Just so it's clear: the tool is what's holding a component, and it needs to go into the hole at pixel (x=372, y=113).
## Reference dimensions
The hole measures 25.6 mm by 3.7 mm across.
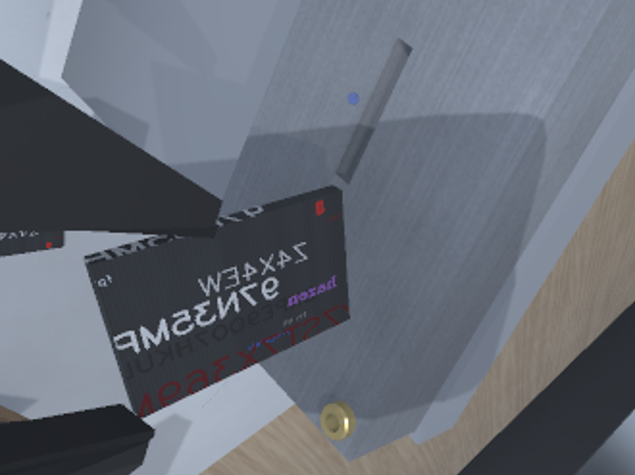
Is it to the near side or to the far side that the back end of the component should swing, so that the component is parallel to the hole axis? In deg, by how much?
near side, 11°

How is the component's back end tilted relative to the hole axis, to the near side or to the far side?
far side

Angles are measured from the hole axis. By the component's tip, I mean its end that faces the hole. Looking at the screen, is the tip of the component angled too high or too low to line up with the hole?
Too high

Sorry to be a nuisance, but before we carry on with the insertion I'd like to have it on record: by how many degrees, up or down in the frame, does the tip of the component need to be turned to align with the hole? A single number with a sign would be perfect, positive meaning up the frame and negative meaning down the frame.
-17°

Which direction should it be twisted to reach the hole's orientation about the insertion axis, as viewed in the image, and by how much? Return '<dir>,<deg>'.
clockwise,14

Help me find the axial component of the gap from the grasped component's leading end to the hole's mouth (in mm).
6 mm

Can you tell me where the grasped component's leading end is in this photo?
[342, 255]

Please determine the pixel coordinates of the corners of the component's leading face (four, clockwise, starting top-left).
[334, 184], [342, 189], [350, 318], [342, 313]

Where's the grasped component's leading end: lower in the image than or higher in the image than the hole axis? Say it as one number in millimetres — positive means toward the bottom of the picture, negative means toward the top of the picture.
23

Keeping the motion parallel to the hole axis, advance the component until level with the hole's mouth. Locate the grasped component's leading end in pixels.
[372, 253]
